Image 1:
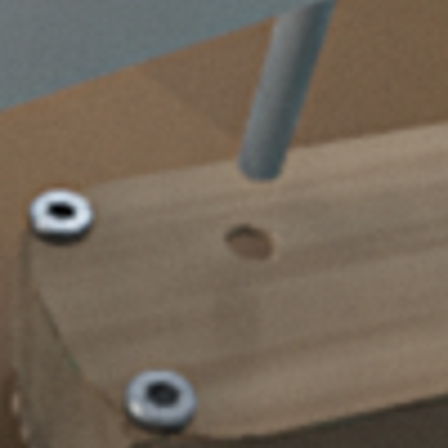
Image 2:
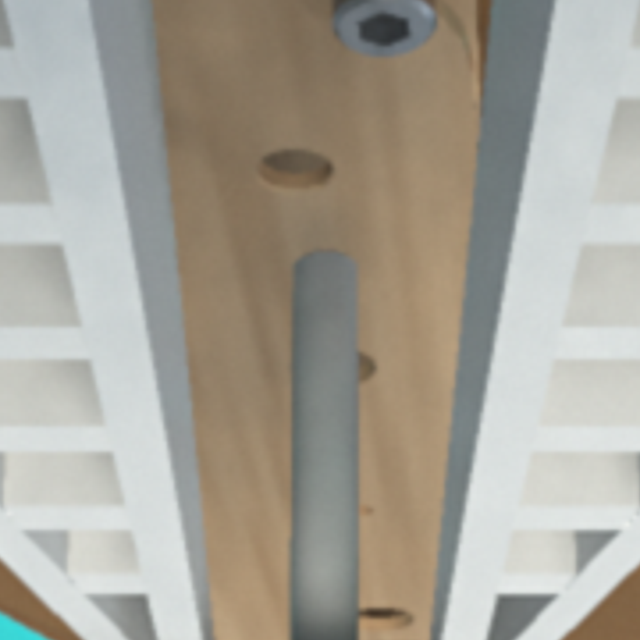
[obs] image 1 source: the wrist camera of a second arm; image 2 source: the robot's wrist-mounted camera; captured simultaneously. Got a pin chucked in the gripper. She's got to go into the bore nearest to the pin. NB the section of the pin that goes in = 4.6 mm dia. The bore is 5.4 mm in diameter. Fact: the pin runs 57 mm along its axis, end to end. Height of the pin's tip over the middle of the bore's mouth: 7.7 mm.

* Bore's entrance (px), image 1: (252, 241)
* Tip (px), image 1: (257, 170)
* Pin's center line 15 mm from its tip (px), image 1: (297, 39)
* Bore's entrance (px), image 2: (294, 172)
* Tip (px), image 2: (325, 263)
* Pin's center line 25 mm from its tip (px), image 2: (324, 591)
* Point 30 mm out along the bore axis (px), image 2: (292, 557)
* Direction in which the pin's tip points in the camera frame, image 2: [0.00, -0.95, 0.31]
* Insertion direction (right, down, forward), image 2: [0.00, -0.95, 0.31]
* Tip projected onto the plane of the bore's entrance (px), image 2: (325, 168)
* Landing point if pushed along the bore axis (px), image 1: (240, 228)
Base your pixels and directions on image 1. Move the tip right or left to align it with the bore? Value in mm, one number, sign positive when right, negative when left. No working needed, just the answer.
1.6
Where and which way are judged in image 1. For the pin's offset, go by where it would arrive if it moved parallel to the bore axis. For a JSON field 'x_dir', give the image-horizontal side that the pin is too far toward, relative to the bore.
left
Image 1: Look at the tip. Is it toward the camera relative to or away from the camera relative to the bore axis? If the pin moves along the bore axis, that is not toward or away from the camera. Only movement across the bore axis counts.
Away
